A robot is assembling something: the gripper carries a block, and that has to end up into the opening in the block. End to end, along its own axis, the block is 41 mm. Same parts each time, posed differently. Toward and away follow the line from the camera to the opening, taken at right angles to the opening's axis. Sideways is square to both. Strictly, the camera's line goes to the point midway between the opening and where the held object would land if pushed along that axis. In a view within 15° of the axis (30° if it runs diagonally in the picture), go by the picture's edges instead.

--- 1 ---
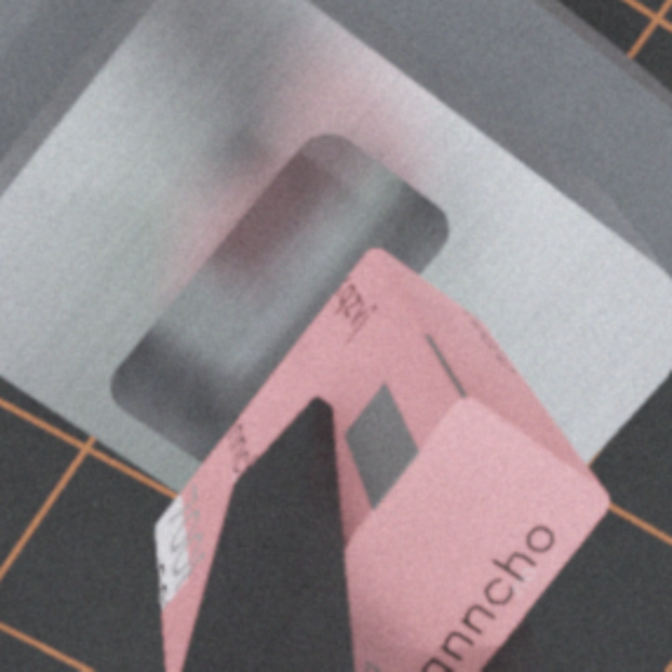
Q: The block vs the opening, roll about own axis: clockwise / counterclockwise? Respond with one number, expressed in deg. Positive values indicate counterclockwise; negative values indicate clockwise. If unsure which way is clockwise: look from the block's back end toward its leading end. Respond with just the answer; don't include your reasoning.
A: 0
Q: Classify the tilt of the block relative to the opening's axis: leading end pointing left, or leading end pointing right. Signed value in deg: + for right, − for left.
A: -5
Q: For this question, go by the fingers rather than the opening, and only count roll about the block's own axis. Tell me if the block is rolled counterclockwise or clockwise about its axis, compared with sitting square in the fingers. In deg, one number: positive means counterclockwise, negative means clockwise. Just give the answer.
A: 0
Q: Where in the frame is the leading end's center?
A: [321, 428]
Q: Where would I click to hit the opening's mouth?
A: [278, 309]
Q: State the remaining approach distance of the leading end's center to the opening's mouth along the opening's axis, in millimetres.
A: 24 mm

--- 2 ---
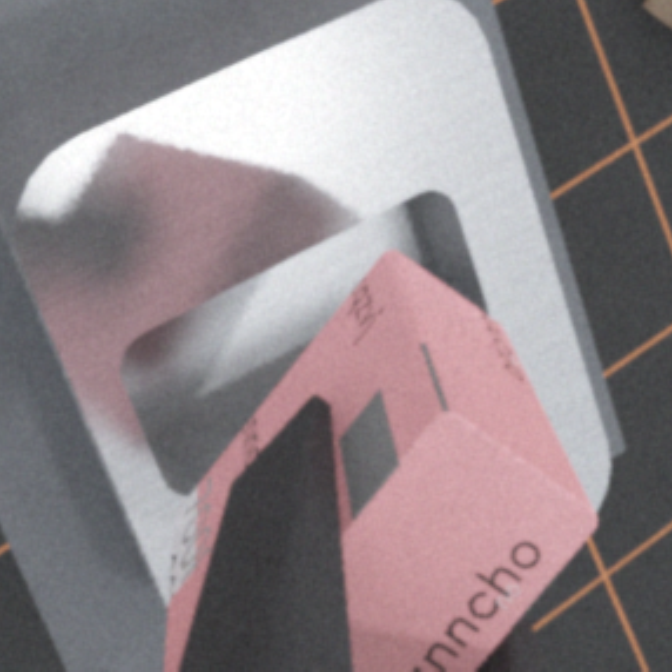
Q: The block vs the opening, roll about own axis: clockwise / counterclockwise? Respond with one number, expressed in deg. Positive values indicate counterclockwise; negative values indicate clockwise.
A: +33
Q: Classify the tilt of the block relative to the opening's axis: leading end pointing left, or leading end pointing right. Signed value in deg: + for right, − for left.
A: +15
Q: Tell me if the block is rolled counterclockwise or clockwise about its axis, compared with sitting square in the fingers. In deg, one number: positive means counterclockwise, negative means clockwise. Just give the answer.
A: +1
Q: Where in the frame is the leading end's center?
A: [338, 426]
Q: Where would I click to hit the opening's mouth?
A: [314, 340]
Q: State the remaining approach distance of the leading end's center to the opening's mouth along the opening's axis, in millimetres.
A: 17 mm

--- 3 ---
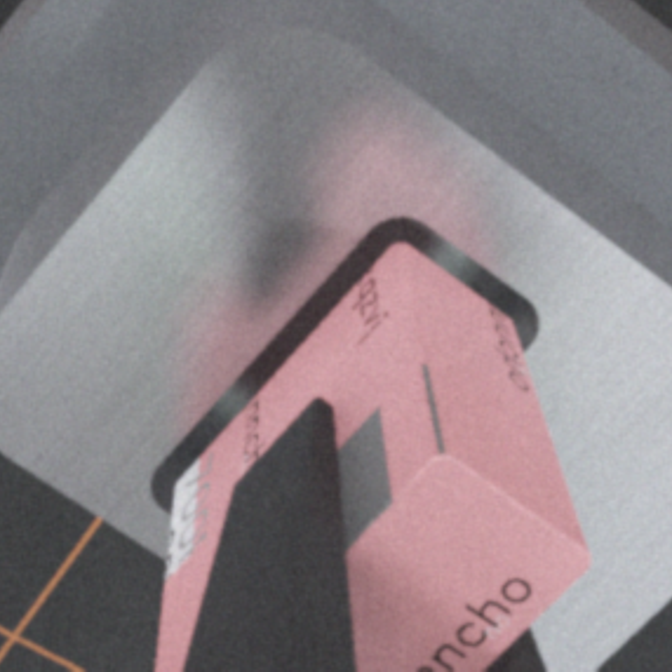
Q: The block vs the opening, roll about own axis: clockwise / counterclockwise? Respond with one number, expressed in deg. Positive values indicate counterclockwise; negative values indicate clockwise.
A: 0
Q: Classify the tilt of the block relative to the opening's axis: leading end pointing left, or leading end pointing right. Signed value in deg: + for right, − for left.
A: 0
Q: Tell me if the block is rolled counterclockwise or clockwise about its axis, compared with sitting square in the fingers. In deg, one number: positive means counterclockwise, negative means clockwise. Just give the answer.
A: 0
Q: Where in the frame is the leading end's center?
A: [340, 408]
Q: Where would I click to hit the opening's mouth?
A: [340, 407]
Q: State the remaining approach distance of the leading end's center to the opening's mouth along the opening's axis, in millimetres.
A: 0 mm

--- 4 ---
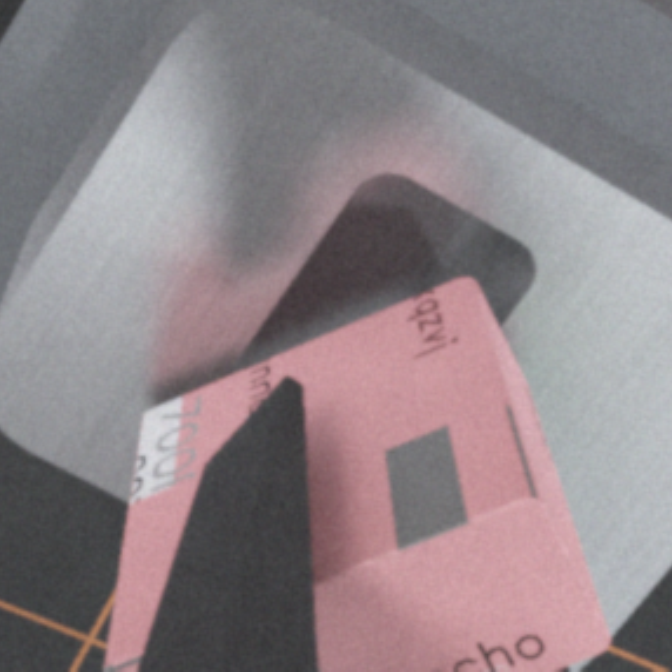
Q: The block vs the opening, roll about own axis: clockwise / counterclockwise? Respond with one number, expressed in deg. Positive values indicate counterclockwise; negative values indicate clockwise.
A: -32
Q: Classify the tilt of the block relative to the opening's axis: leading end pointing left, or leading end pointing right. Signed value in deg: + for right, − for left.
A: 0
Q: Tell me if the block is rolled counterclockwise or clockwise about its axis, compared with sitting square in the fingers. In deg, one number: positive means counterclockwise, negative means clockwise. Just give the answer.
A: -26
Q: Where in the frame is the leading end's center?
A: [335, 404]
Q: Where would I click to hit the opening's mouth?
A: [349, 369]
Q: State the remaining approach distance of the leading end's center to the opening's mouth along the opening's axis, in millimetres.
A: 3 mm

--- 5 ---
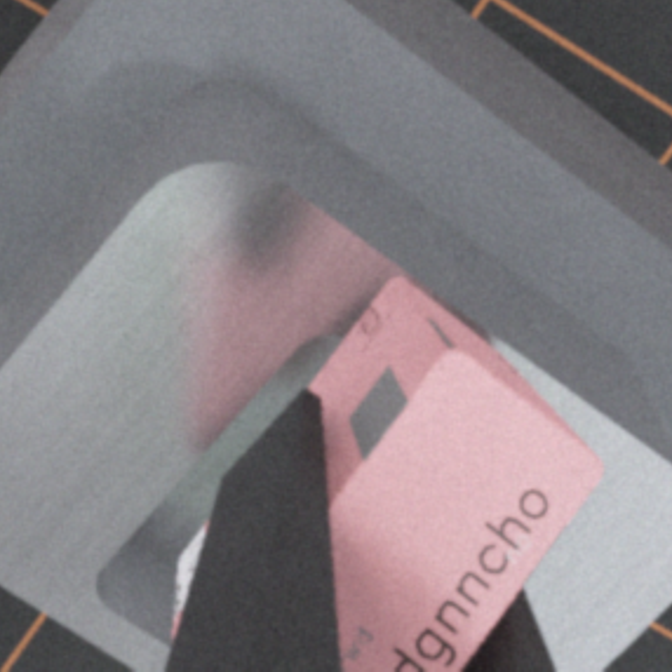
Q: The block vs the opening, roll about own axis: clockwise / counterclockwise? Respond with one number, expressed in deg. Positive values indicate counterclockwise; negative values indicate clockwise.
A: 0
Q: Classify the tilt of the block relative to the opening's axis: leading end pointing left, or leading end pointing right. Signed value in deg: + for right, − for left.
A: -3
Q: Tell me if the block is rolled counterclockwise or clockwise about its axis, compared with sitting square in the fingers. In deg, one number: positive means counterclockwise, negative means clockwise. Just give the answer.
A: -1
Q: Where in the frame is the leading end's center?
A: [345, 464]
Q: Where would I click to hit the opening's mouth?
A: [274, 511]
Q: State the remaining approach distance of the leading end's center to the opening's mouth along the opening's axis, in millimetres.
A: 8 mm

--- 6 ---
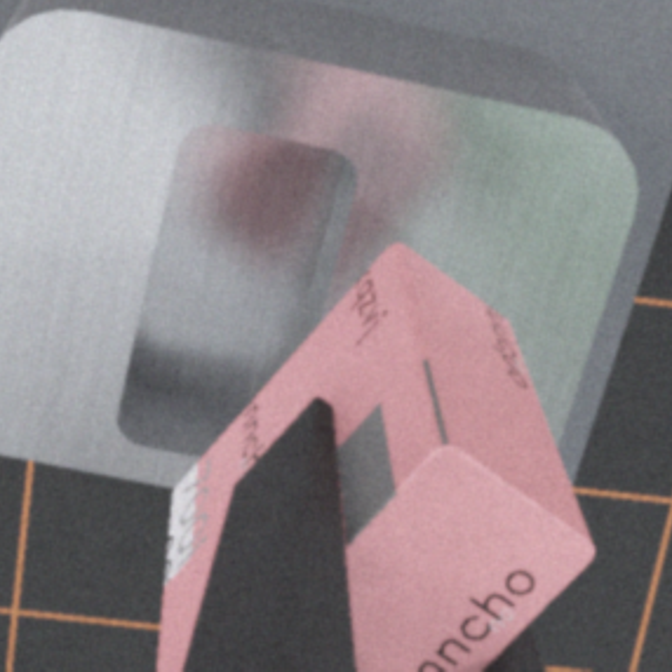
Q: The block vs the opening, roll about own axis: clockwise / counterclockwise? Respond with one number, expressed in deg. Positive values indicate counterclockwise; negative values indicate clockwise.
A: -25
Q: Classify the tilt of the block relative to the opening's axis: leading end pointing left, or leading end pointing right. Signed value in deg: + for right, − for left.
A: 0
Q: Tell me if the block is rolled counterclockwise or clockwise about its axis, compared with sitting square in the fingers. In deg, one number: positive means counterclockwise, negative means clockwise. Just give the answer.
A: 0
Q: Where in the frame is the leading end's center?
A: [338, 411]
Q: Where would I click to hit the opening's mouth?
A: [234, 302]
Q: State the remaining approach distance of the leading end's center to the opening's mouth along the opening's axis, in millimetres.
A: 25 mm

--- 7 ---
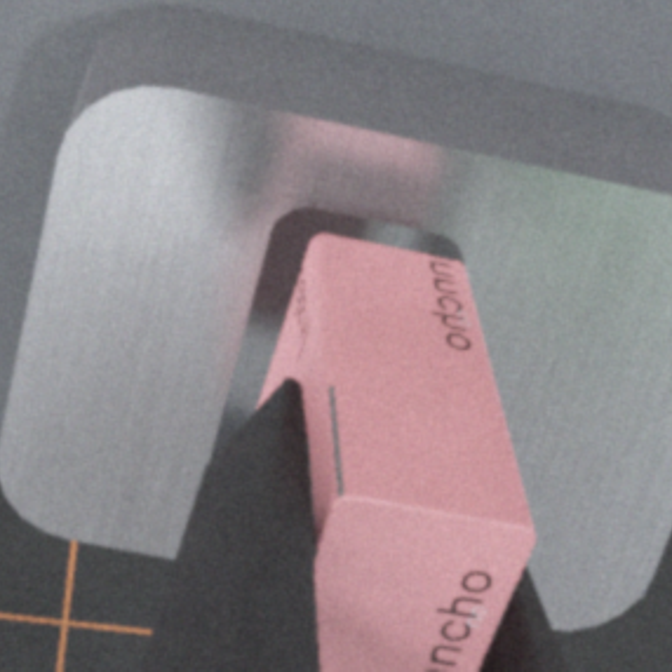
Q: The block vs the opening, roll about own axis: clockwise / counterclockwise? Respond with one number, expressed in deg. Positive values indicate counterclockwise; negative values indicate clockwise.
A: -1
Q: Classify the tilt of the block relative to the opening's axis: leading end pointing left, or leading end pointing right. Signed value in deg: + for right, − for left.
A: 0
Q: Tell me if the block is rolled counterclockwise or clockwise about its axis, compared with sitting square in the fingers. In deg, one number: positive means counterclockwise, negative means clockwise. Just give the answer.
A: +24
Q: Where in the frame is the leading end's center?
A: [340, 394]
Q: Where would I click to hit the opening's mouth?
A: [327, 390]
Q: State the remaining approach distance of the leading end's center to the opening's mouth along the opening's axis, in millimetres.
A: 10 mm

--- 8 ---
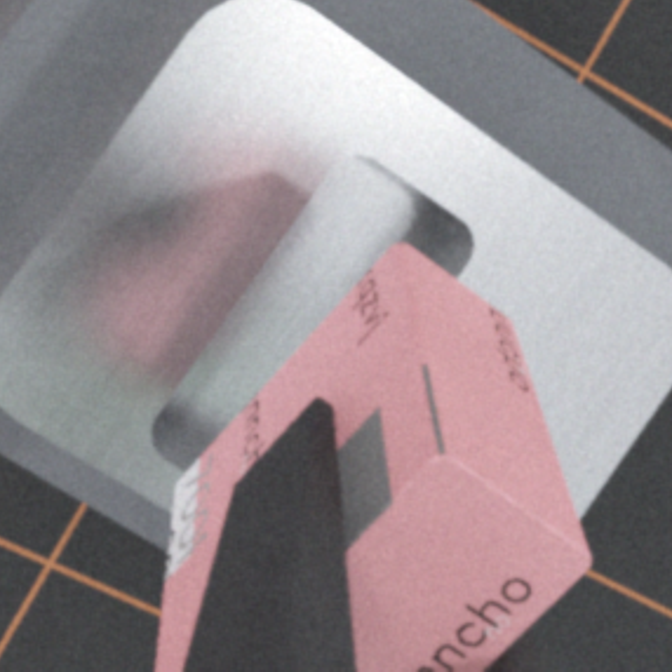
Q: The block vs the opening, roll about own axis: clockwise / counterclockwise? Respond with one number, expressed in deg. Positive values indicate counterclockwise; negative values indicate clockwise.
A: -1
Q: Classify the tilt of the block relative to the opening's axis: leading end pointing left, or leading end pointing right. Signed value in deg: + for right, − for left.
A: +14
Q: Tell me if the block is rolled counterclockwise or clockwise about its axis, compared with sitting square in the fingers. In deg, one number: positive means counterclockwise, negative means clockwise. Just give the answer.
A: 0
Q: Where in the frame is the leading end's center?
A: [340, 408]
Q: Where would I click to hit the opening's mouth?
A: [315, 338]
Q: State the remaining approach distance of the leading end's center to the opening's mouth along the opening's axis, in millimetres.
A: 24 mm
